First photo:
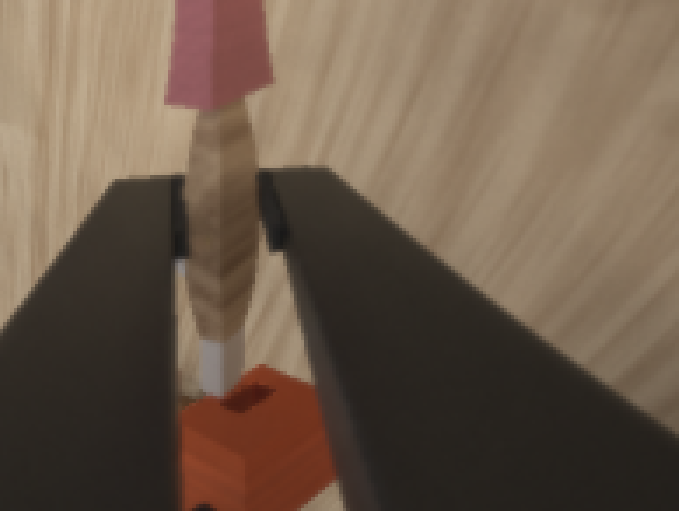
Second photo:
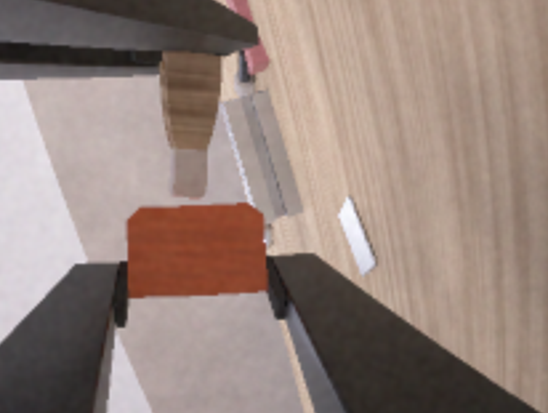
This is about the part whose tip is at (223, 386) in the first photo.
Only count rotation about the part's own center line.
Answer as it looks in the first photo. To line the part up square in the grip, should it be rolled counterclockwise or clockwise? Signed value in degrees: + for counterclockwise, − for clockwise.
31

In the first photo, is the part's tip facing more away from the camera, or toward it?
away

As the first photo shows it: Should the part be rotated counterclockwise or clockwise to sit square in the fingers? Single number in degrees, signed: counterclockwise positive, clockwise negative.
31
